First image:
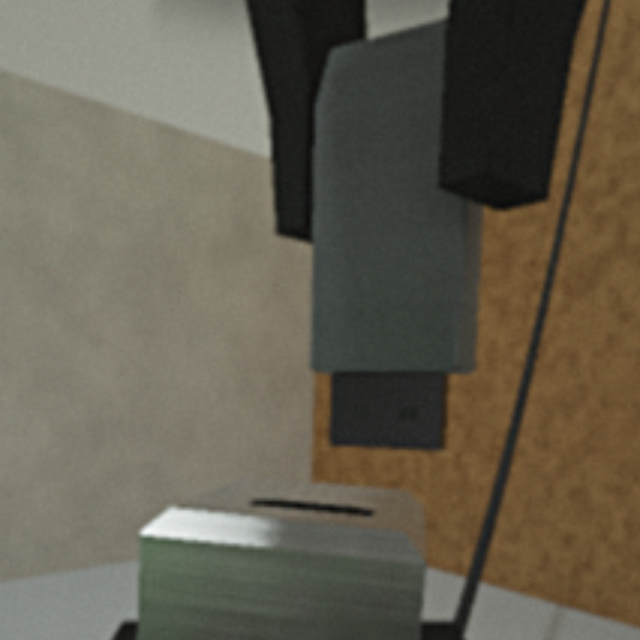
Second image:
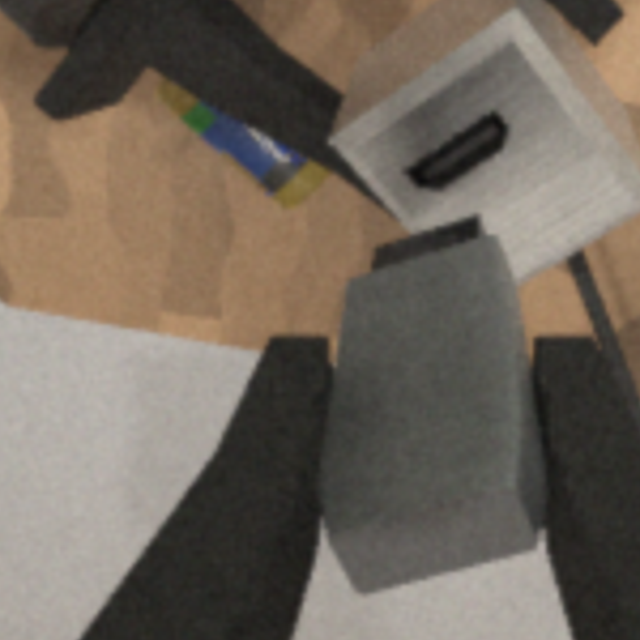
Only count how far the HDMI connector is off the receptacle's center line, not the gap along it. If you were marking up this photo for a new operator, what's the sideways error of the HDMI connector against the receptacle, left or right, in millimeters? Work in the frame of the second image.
Left, 2.9 mm

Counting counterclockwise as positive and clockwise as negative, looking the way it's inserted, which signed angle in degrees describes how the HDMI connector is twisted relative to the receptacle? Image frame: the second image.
-17°

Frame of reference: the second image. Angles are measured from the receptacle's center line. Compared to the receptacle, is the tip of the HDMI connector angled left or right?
Left.

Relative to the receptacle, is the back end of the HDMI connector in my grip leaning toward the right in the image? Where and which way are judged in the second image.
Yes

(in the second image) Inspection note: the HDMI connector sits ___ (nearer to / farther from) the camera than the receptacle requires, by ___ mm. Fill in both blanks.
Farther from, 9.2 mm
